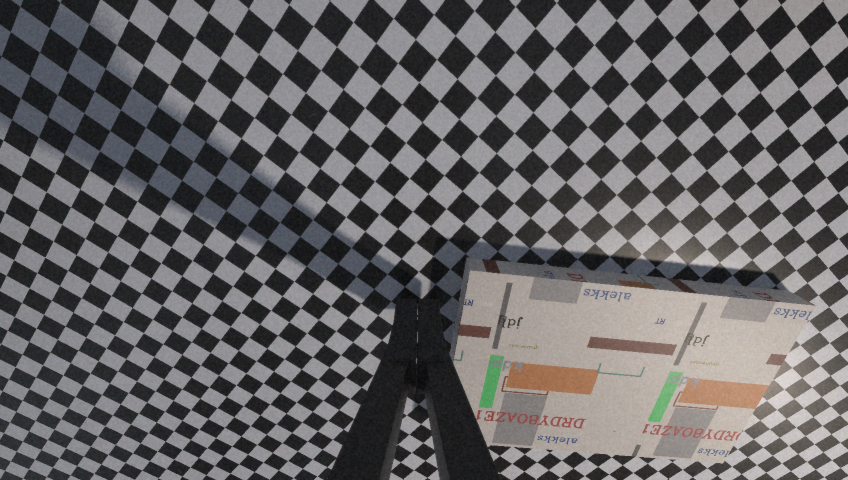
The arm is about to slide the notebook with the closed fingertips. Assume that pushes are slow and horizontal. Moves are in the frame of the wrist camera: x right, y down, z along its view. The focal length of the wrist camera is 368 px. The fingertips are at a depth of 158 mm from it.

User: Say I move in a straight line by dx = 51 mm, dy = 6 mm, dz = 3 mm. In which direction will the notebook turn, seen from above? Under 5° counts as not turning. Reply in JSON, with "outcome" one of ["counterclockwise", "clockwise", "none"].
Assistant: {"outcome": "clockwise"}

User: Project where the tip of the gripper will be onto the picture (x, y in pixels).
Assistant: (534, 325)

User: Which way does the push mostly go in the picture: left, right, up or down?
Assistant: right

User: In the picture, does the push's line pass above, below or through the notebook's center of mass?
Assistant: Above it
